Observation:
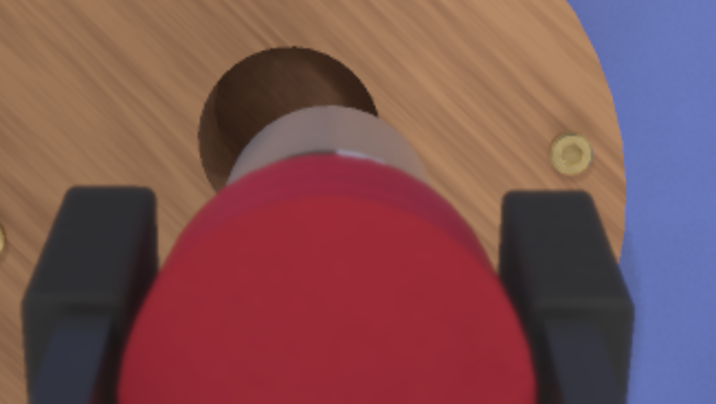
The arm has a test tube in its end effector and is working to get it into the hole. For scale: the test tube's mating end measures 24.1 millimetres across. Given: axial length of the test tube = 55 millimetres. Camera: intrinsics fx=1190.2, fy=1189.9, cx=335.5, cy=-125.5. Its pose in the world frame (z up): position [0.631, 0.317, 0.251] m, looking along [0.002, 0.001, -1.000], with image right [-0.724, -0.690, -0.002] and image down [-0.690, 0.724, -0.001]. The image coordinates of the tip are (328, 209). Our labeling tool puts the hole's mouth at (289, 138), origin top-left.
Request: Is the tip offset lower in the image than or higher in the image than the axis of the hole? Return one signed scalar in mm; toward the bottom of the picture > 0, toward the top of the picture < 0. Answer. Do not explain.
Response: +0.4
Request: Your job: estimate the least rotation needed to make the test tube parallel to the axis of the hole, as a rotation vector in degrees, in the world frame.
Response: [-2, -1, 0]
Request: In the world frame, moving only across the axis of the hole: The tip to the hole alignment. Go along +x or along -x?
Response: +x
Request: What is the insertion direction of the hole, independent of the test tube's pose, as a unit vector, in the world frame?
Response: [0.00, 0.00, -1.00]
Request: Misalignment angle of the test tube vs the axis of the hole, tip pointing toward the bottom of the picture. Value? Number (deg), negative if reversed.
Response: +1.8
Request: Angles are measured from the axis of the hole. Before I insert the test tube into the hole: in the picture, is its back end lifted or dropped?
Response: Lifted
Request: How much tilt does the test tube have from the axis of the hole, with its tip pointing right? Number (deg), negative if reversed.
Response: -0.3
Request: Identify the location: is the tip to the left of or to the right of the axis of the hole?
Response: Right
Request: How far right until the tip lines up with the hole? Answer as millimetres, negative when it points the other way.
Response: -6.0
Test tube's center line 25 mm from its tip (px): (328, 275)
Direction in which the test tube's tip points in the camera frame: [0.00, 0.03, 1.00]
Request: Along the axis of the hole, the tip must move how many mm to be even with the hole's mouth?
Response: Can't tell exactly from nearly end-on: roughly 28 to 47 mm. A look from the side would help.
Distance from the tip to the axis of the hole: 6.0 mm
